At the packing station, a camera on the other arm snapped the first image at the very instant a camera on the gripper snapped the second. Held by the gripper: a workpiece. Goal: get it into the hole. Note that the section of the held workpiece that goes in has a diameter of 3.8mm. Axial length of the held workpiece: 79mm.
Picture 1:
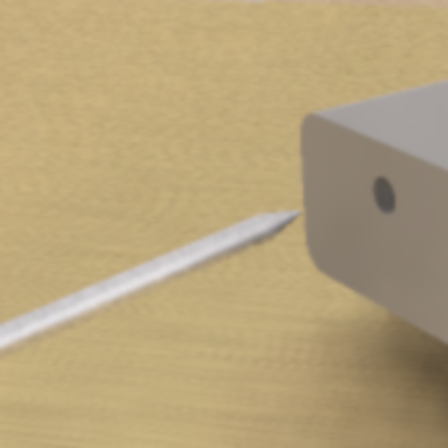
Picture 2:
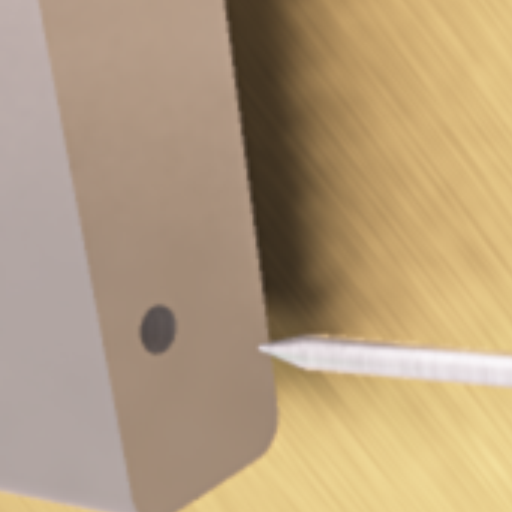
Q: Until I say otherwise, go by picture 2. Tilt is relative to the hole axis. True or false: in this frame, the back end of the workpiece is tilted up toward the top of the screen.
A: True
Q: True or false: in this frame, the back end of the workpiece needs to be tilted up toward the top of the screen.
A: False
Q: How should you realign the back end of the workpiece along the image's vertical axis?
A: Tilt it down
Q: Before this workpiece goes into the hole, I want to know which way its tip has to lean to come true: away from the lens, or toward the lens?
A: Away from the lens
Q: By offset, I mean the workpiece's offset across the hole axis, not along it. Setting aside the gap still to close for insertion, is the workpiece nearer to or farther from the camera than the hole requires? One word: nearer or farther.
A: nearer
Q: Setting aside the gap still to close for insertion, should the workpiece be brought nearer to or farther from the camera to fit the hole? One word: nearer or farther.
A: farther
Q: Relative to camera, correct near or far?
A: Far
